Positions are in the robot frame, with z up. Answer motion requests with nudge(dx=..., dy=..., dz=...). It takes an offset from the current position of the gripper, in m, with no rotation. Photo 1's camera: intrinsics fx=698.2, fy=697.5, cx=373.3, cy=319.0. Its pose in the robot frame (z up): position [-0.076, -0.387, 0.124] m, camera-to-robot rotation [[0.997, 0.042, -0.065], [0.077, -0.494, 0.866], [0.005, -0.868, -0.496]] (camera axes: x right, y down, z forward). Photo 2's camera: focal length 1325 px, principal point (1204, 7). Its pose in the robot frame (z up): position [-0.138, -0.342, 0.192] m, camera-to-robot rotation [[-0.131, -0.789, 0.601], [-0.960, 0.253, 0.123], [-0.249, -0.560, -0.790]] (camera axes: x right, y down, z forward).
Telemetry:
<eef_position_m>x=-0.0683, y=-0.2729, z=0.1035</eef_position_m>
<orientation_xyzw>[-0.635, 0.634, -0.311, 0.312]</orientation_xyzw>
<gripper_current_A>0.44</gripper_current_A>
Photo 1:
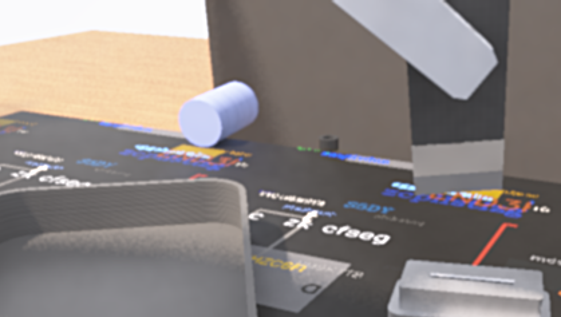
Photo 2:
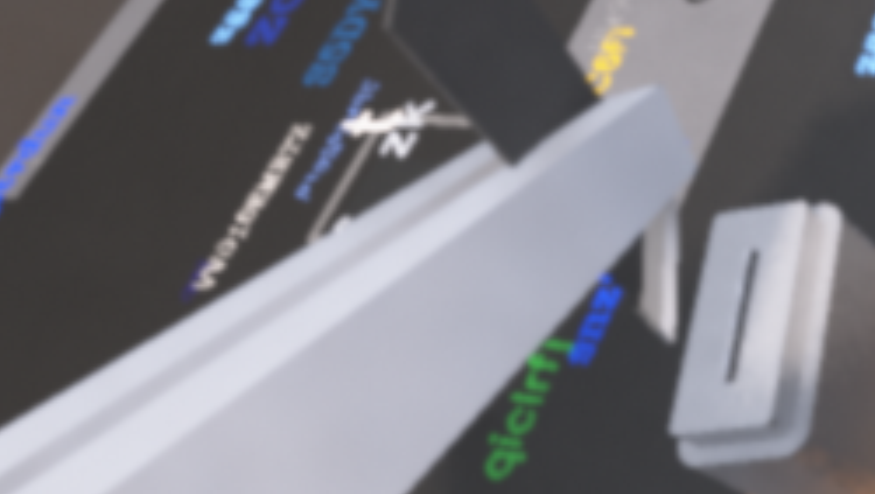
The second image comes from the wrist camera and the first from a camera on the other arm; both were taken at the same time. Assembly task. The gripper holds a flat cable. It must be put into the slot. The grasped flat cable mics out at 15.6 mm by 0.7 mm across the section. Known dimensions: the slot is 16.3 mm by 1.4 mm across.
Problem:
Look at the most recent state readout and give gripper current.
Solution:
0.44 A
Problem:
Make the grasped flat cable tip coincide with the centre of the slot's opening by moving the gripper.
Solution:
nudge(dx=0.0040, dy=0.0036, dz=-0.0192)
